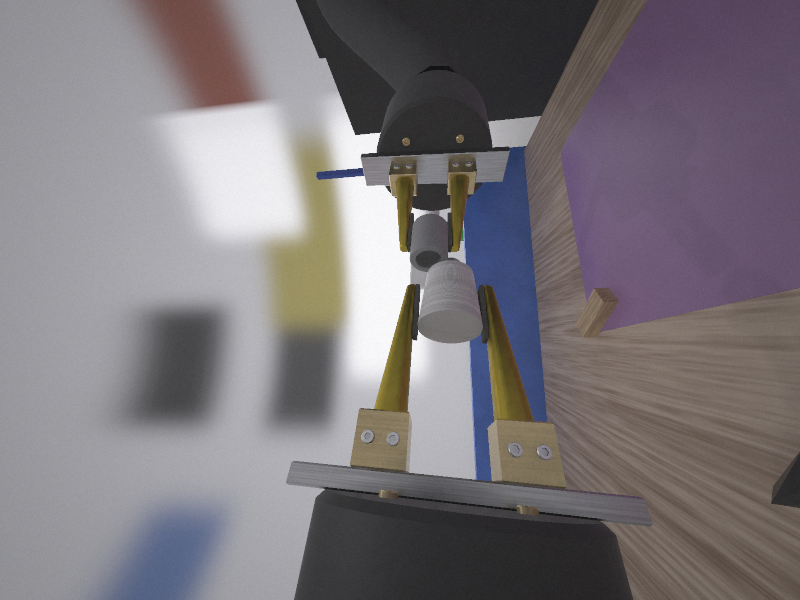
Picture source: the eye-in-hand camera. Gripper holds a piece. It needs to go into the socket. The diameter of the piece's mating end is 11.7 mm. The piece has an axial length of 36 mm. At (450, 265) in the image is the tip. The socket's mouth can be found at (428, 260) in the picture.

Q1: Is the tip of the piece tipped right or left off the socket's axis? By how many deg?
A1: Right, 1°
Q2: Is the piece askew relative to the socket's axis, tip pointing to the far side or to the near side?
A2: Far side
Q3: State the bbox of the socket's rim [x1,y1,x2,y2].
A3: [416, 251, 441, 268]
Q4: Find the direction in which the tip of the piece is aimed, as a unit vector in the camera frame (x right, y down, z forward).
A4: [0.12, -0.81, 0.58]
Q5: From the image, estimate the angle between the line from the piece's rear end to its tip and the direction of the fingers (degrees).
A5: 3°
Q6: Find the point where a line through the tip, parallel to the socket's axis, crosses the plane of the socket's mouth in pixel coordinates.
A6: (450, 260)
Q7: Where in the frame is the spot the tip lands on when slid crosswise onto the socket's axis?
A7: (428, 265)
